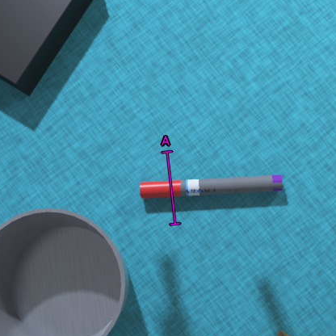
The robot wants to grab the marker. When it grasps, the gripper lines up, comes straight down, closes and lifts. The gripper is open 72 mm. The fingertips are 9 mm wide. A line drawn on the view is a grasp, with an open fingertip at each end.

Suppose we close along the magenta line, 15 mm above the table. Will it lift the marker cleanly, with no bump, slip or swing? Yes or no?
No
